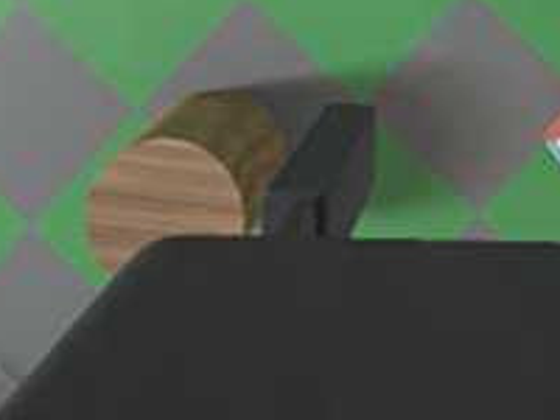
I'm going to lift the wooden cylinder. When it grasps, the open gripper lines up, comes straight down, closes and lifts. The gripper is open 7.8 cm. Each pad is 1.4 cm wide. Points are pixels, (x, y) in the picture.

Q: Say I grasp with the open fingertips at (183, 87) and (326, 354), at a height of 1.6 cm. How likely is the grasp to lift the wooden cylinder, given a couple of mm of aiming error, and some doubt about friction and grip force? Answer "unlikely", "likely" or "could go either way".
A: could go either way
